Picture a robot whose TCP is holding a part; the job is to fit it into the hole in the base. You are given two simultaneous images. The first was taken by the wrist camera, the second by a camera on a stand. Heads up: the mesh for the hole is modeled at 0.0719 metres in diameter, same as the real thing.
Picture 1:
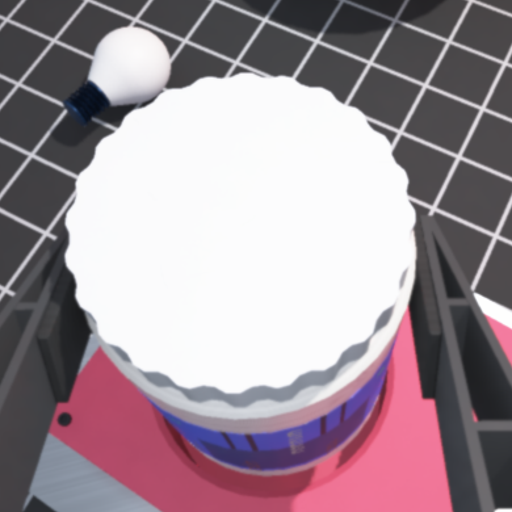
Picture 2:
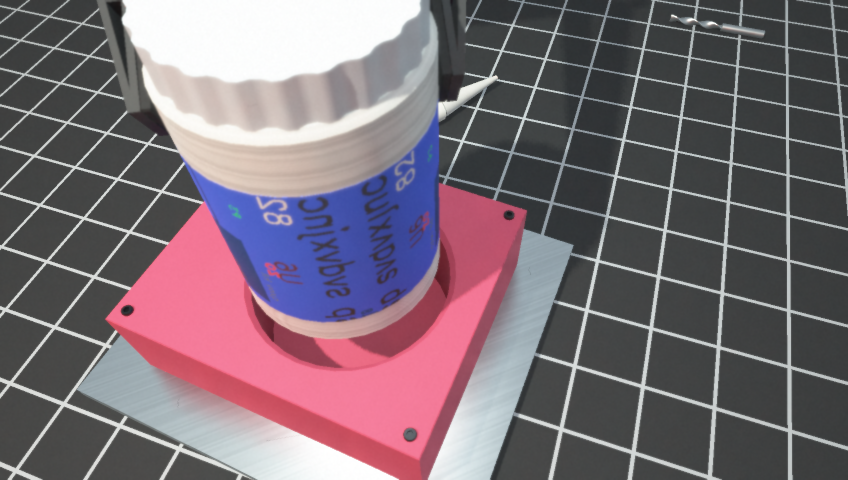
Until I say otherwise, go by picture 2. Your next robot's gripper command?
It's lined up and straight, so slide it straight in.
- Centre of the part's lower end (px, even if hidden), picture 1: (272, 359)
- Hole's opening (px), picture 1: (271, 366)
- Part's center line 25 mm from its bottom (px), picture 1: (266, 335)
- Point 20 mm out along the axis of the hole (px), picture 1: (267, 349)
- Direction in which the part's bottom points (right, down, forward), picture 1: [0.01, 0.44, 0.90]
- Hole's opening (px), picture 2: (350, 271)
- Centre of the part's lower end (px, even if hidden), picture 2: (344, 254)
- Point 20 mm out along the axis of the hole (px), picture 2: (342, 239)
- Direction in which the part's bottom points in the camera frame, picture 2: [0.03, 0.58, 0.81]
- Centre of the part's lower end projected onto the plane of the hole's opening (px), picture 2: (348, 271)
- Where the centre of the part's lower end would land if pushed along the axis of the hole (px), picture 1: (273, 368)
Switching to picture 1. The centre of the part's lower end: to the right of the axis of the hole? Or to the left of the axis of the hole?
Right
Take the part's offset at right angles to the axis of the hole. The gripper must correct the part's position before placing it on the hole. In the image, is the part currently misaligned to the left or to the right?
To the right
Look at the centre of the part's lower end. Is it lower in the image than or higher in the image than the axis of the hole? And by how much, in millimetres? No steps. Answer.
Lower, 0.4 mm
